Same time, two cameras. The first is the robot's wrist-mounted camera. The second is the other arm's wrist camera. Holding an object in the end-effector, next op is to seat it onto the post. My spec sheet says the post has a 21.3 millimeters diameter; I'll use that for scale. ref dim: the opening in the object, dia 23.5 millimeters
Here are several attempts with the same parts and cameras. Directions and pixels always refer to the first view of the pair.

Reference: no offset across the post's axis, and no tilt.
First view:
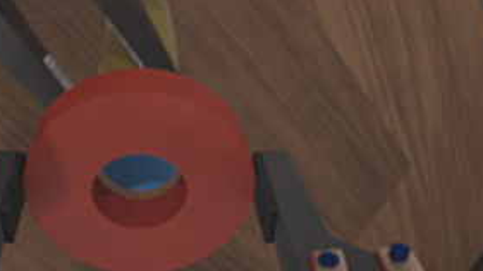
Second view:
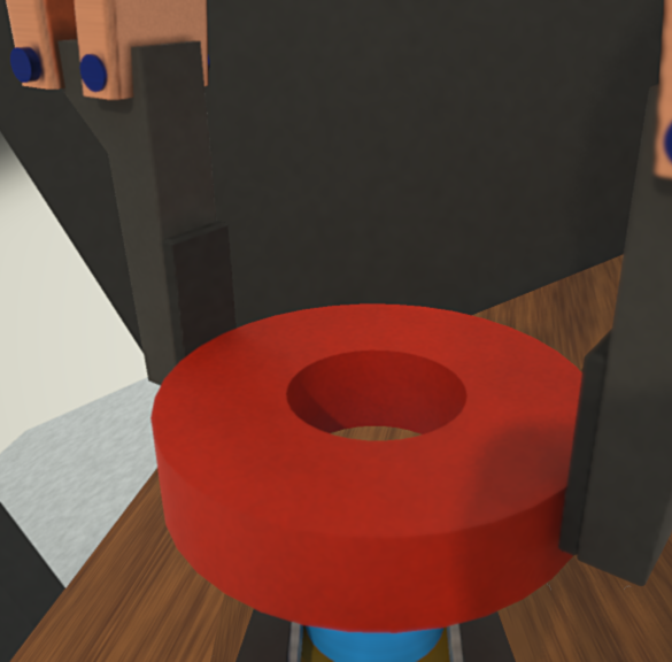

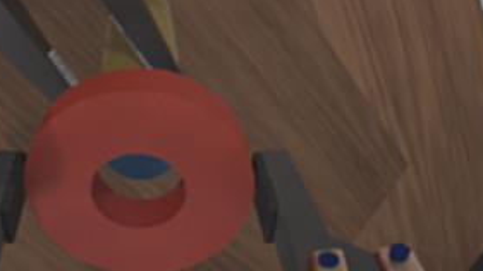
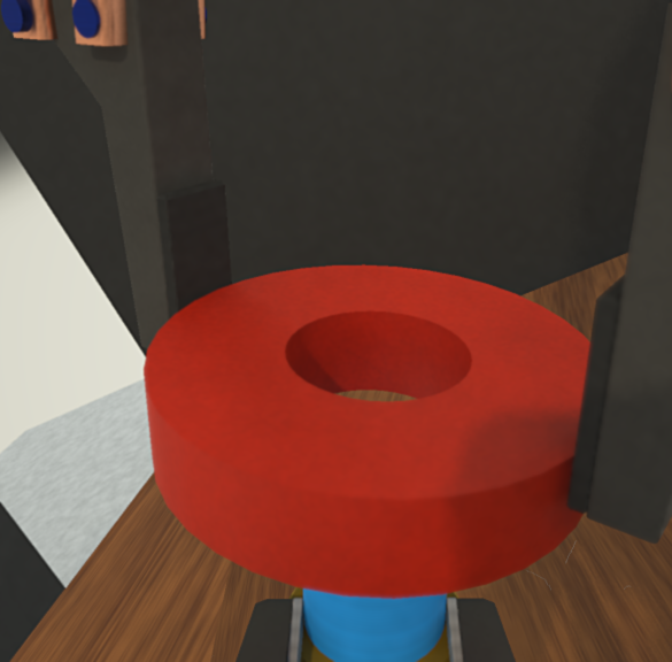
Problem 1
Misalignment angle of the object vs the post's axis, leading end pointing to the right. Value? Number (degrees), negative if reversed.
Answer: +3
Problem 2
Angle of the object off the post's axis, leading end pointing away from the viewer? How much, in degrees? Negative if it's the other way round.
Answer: 0
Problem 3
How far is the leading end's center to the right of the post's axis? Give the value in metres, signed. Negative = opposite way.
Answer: 0.0000
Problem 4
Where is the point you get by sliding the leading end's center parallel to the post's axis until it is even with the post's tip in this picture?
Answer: (140,147)

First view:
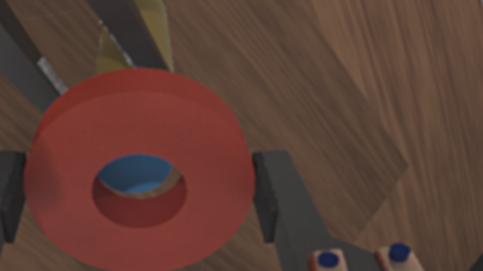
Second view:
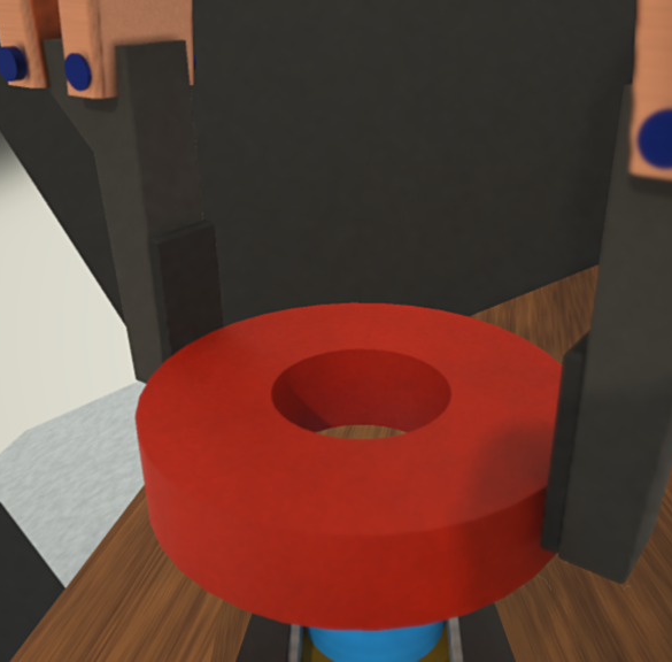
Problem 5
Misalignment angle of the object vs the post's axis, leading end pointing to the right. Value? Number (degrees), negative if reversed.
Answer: 0
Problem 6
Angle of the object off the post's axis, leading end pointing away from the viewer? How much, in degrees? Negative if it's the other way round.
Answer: 0
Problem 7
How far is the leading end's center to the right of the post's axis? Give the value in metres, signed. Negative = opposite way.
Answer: +0.0017
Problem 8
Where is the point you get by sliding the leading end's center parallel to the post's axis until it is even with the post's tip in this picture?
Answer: (139,159)

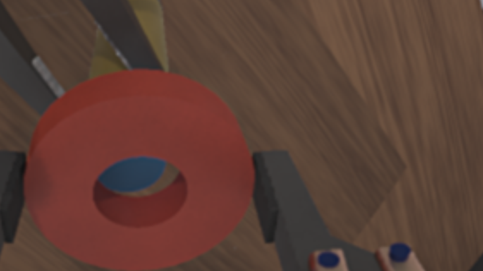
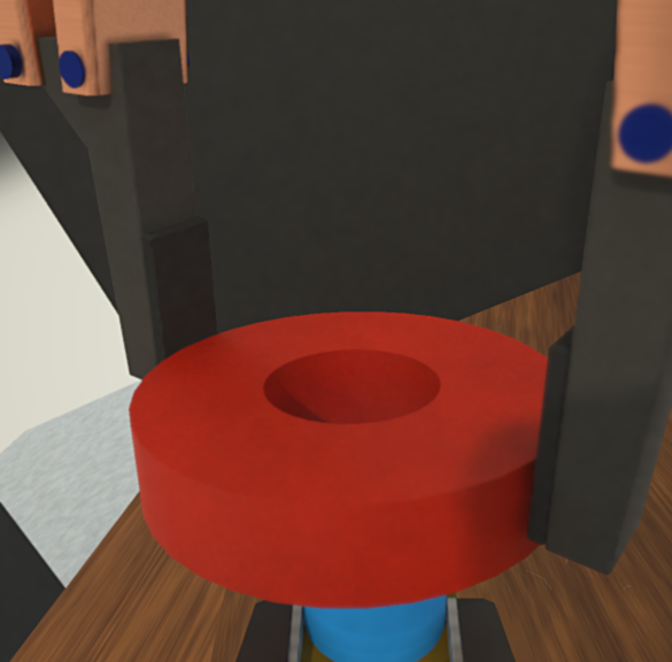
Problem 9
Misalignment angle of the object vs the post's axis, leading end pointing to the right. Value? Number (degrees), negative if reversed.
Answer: -4
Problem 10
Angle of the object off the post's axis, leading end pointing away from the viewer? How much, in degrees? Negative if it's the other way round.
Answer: -3
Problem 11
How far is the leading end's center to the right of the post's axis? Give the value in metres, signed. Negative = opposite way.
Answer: +0.0029
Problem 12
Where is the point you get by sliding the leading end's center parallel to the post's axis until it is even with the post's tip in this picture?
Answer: (137,158)

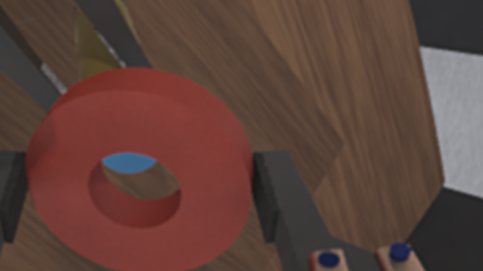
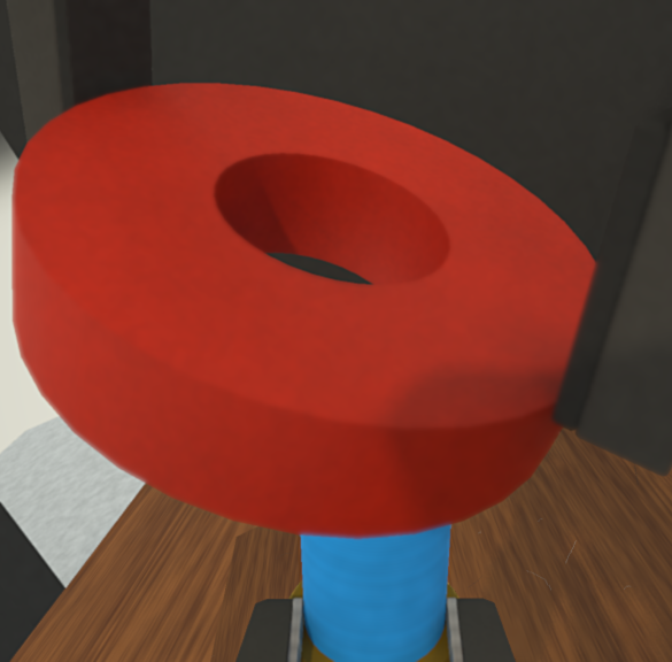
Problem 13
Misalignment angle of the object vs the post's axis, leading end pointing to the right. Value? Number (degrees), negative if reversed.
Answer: +19
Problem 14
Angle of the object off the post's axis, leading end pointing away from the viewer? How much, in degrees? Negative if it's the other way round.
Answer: +5
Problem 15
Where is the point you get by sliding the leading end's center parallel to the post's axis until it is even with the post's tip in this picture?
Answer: (129,107)

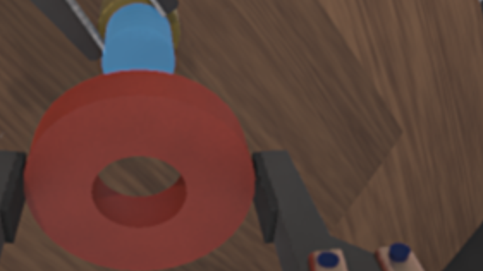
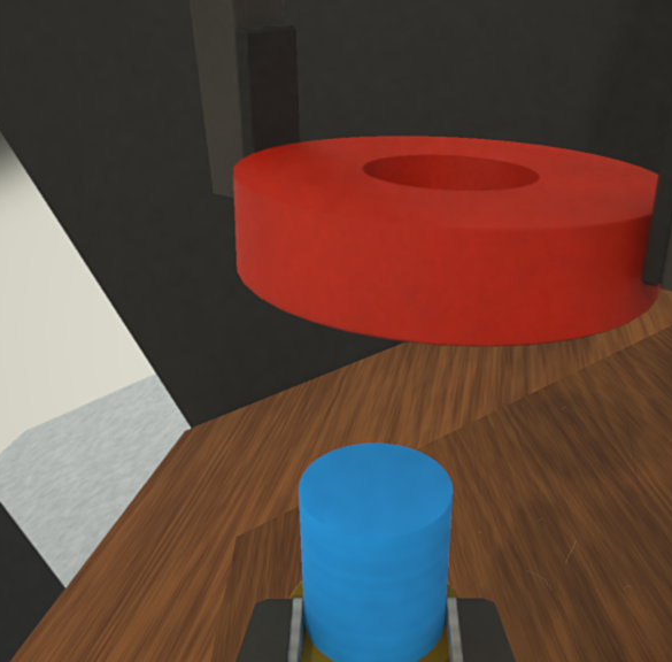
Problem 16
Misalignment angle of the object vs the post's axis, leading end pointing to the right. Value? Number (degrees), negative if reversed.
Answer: 0
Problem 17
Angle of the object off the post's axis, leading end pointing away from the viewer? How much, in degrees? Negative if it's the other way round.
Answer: -3
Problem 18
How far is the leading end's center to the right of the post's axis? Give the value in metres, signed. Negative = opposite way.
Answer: +0.0003
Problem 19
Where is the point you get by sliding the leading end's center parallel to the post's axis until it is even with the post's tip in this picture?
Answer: (139,112)
